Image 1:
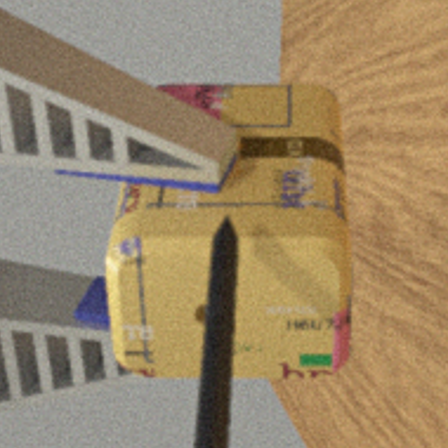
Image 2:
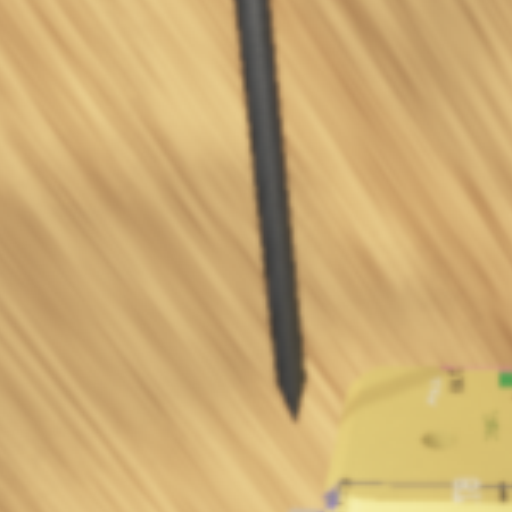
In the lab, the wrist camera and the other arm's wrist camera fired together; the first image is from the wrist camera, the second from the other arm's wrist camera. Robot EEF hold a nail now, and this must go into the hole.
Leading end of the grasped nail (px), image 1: (227, 216)
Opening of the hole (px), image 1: (208, 314)
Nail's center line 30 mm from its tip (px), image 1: (215, 389)
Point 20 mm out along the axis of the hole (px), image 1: (198, 433)
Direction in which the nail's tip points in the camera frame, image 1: [0.02, -0.44, 0.90]
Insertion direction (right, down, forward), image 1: [0.02, -0.47, 0.89]
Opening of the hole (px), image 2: (439, 439)
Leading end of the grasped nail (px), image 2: (295, 421)
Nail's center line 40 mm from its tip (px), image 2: (257, 48)
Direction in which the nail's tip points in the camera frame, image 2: [0.02, 0.90, 0.43]
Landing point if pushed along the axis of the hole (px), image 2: (295, 423)
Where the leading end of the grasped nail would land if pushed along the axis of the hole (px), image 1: (227, 216)

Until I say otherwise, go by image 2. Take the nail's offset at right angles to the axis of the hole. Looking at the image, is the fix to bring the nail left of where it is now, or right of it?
The fix is to bring it right.

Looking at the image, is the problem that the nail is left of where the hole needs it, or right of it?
It's left of it.

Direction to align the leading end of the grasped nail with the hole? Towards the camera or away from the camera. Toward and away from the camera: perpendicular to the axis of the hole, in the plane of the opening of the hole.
Towards

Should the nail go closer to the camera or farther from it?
Closer

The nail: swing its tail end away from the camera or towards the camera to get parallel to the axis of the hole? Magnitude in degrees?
0°
